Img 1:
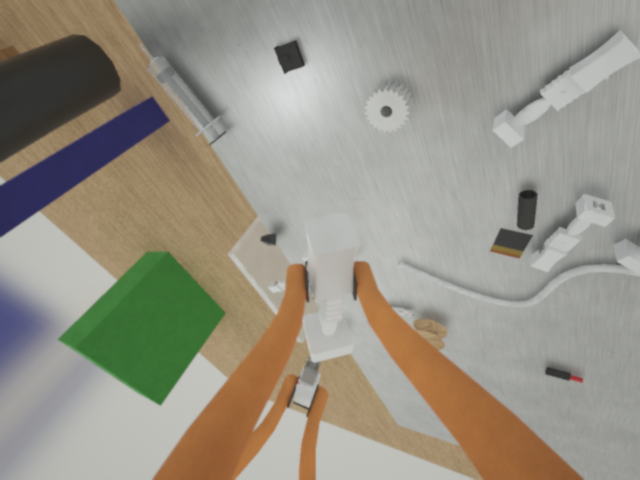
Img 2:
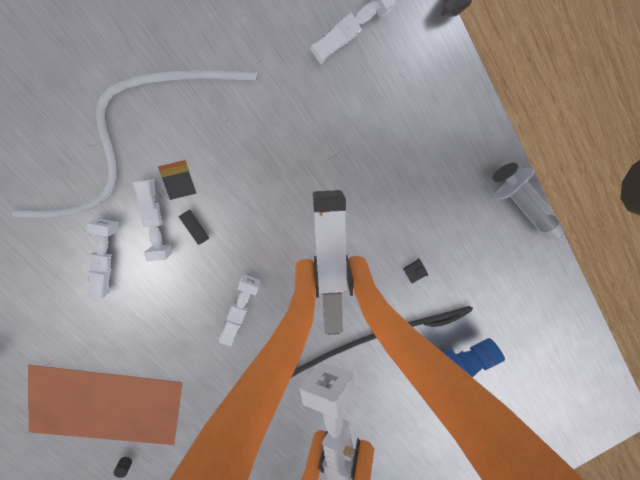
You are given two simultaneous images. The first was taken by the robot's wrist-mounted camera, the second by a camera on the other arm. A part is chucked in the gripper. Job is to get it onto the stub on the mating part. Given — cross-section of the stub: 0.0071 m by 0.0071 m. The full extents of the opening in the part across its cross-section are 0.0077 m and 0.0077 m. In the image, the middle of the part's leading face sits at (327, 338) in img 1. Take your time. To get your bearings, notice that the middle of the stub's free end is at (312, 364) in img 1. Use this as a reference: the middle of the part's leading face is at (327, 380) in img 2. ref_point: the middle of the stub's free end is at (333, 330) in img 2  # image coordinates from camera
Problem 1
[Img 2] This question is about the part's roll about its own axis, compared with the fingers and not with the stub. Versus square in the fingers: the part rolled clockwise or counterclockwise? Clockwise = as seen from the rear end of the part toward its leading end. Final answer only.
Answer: Counterclockwise

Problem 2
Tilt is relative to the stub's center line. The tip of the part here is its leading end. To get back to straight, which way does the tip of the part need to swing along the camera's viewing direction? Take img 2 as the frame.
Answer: Toward the camera

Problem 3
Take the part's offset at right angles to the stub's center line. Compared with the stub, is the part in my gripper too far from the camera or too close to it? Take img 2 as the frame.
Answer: It's too far from the camera.

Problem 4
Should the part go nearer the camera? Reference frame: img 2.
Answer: Yes

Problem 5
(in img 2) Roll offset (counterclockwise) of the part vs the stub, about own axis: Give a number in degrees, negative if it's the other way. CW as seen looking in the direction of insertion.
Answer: 34

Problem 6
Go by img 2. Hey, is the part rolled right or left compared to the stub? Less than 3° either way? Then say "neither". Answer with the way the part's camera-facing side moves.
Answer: Left

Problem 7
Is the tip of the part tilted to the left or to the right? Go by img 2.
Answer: The tip is tilted to the left.
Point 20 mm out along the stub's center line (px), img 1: (316, 347)
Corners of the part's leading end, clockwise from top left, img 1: (303, 325), (340, 316), (353, 353), (312, 363)
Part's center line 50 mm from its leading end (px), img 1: (329, 273)
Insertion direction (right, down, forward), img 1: [-0.09, 0.68, 0.72]
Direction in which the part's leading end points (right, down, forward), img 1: [0.02, 0.69, 0.73]
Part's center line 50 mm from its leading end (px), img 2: (341, 463)
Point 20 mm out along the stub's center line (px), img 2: (334, 369)
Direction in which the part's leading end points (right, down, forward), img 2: [-0.16, -0.94, -0.30]
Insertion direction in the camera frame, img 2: [-0.05, -0.94, -0.34]
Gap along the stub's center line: 27.9 mm
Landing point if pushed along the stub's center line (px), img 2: (324, 327)
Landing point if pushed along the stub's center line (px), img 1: (320, 362)

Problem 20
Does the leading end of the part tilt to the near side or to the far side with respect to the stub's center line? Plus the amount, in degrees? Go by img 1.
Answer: Far side, 2°

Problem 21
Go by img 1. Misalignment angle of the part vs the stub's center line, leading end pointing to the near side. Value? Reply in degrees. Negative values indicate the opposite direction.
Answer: -2
